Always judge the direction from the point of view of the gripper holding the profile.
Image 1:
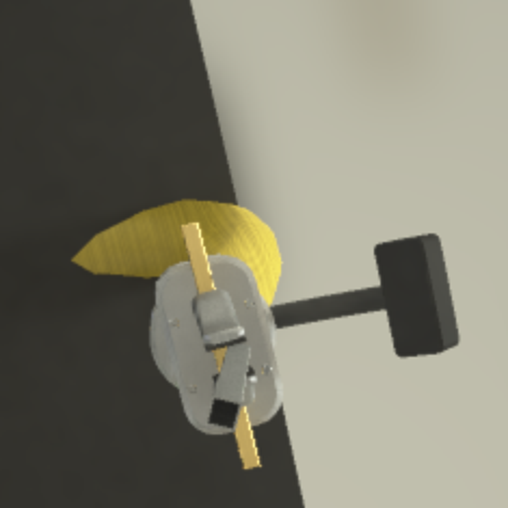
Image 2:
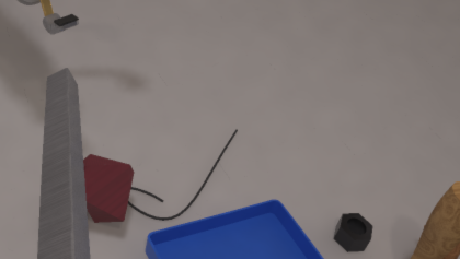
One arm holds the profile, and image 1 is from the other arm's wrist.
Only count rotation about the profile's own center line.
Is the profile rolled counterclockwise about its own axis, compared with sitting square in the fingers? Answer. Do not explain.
Yes
